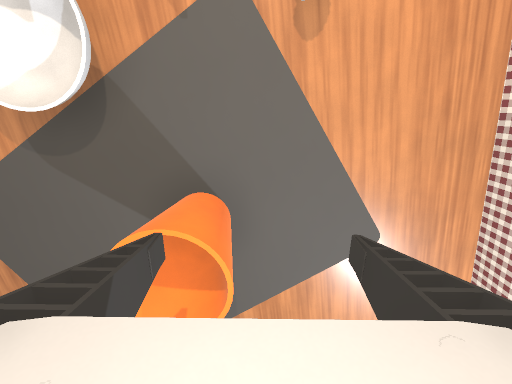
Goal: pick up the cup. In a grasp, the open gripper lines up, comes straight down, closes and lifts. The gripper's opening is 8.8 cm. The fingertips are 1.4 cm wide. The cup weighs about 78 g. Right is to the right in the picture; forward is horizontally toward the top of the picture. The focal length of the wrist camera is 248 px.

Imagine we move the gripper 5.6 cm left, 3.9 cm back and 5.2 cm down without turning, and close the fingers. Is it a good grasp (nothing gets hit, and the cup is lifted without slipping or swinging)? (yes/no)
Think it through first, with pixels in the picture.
Open fingertips: [119, 255] and [240, 256]
Their height above the table: 7.6 cm
Way in: clear.
The fingers overlap it by 2.8 cm from their tips.
Width at the pads: 8.0 cm
Once gripped, the pads press on it head-on.
Weight: about 78 g
Center of mass: [190, 244], 0.6 cm horizontally from the middle of where it's gripped
The pads can hold that.
Answer: yes
